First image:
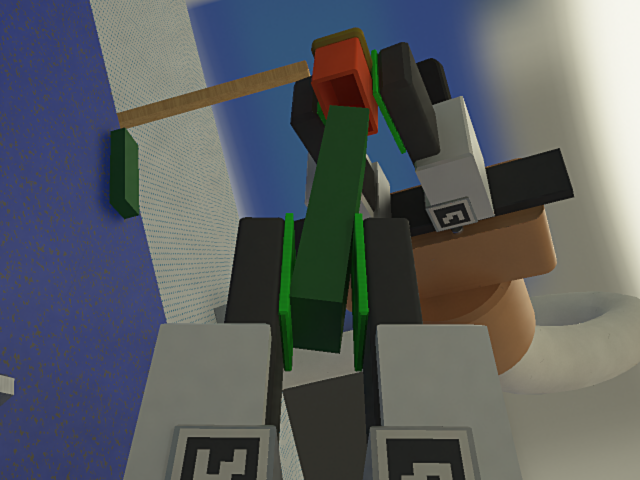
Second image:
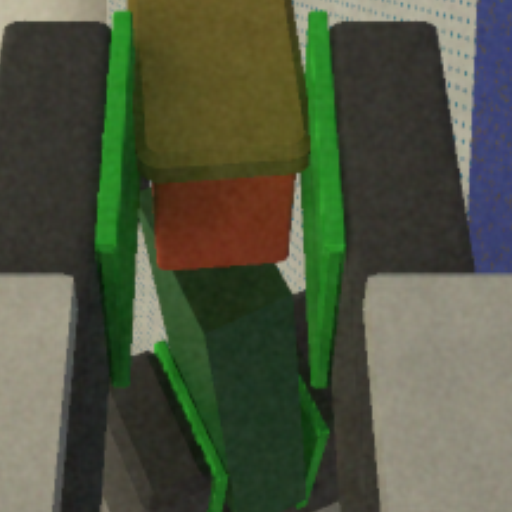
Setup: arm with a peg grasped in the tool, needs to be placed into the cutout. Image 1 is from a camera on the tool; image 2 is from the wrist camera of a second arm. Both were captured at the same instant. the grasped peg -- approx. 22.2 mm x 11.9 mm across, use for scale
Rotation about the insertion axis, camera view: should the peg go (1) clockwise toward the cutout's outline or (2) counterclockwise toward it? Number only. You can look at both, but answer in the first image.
2

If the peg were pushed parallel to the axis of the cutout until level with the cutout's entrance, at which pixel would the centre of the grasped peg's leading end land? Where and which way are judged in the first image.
[349, 113]

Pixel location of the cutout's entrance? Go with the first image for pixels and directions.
[345, 108]

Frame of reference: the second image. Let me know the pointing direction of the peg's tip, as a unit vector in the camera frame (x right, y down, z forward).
[-0.07, -0.62, -0.78]

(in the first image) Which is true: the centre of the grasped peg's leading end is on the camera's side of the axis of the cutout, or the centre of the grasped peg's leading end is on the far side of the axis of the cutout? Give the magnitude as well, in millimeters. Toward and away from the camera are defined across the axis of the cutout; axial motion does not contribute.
1.9 mm to the far side

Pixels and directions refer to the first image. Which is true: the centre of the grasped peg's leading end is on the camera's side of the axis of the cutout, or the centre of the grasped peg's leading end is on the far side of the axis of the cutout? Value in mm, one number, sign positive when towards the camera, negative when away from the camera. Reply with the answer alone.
-1.9

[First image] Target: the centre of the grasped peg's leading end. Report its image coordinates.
[348, 136]

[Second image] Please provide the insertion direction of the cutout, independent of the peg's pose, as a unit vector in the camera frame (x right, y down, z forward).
[0.01, -0.63, -0.78]

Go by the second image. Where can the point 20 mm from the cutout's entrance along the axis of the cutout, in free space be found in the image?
[213, 258]

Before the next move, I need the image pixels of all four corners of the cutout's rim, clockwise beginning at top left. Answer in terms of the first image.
[315, 83], [353, 73], [373, 130], [338, 139]

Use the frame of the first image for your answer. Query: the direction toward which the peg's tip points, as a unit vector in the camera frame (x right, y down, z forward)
[0.14, -0.75, 0.64]

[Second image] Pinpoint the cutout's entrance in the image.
[214, 173]

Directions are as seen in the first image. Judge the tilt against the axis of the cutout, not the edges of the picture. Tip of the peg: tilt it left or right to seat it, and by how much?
Left by 4°

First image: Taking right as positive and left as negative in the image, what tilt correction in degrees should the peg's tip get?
-4°

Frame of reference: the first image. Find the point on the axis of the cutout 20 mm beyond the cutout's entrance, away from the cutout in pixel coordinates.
[343, 147]

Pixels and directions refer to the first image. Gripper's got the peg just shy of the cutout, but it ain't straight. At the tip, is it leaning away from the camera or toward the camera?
Toward

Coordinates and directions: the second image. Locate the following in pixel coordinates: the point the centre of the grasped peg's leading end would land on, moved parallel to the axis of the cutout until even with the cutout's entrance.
[211, 189]

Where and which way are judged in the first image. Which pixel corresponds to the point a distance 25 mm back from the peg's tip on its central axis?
[338, 192]

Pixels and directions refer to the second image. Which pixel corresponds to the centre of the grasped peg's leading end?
[210, 242]

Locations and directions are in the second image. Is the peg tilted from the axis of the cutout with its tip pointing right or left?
Left

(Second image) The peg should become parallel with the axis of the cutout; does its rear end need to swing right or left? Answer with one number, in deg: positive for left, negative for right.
5
